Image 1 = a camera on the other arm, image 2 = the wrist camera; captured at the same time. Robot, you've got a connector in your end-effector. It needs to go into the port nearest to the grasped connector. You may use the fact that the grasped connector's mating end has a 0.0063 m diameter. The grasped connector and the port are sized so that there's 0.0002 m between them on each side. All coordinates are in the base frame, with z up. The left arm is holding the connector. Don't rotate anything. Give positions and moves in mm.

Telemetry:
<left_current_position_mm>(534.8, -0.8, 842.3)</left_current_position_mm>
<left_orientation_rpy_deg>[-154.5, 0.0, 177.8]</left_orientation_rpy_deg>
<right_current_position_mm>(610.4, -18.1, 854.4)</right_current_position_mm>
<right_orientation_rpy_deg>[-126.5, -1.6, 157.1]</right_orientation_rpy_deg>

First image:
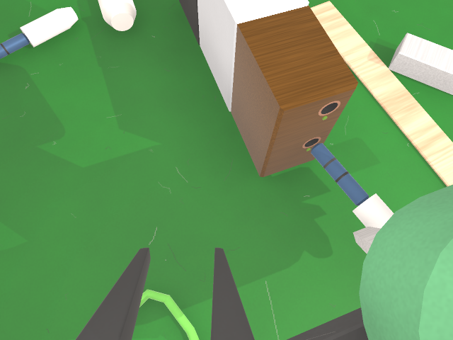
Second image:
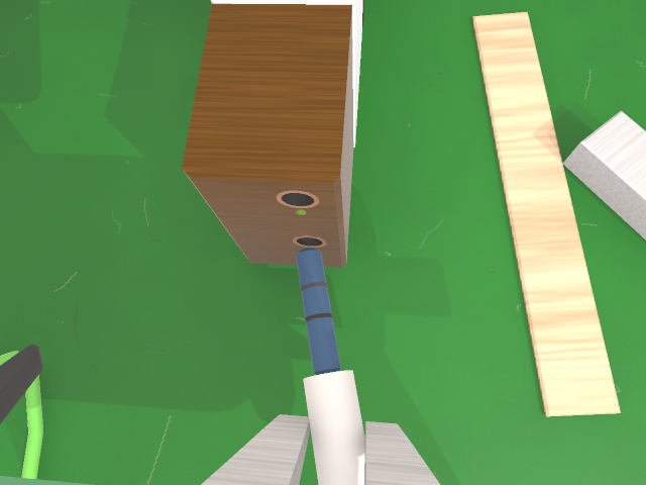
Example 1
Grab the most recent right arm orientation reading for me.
[-126.5, -1.6, 157.1]
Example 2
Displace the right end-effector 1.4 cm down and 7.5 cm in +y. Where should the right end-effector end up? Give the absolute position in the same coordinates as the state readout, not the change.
(610.4, 56.9, 840.4)
